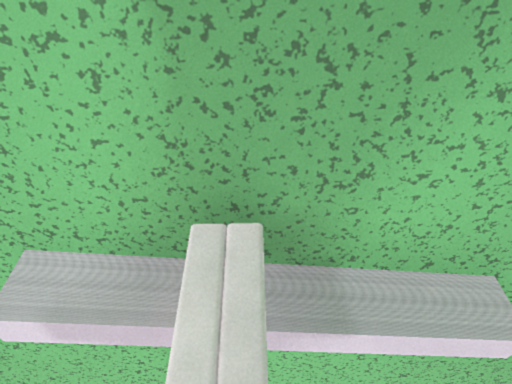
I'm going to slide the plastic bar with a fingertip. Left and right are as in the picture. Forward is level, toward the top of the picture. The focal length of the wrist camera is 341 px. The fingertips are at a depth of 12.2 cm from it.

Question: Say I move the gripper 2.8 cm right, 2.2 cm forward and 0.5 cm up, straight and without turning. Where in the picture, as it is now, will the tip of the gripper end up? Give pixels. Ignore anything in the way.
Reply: (316, 207)

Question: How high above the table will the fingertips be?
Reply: 1.7 cm

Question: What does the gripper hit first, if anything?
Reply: Nothing
